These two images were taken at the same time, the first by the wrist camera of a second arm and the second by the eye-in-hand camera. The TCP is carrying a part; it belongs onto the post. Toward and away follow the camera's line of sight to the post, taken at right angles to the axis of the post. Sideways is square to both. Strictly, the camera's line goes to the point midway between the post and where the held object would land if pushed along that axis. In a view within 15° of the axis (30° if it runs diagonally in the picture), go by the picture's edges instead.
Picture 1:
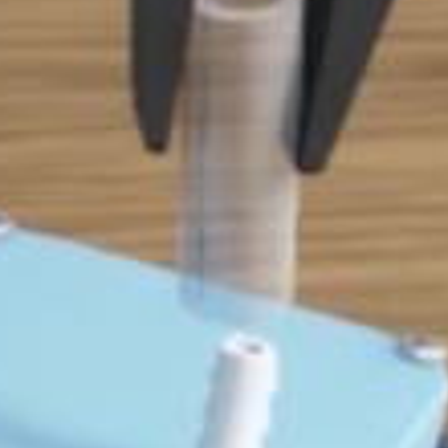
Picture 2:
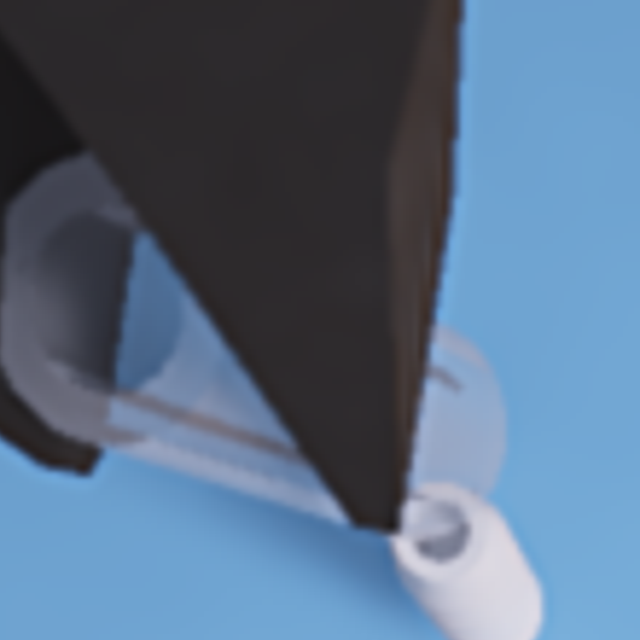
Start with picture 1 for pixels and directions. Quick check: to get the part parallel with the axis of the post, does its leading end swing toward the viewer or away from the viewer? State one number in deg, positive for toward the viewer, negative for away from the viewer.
11.7
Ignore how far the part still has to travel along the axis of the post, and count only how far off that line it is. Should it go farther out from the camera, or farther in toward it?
Farther in toward the camera, 3.9 mm.
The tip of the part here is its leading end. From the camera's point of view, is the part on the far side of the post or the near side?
The far side
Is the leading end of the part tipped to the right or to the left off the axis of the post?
right
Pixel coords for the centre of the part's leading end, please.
(235, 297)
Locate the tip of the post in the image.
(248, 347)
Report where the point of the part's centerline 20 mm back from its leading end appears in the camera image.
(239, 127)
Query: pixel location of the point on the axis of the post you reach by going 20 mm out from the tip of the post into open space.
(285, 166)
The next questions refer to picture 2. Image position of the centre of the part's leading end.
(411, 430)
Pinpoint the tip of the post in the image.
(440, 531)
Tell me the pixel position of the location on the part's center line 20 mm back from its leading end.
(254, 364)
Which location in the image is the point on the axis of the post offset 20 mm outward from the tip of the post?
(369, 421)
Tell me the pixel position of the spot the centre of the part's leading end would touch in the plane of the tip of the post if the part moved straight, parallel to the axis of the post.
(423, 450)
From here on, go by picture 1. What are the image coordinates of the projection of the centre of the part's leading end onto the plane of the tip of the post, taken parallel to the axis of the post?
(228, 329)
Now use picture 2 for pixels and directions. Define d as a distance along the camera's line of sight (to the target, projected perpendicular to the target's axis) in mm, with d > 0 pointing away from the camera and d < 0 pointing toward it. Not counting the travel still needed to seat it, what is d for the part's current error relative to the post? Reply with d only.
4.3
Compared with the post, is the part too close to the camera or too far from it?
Too far
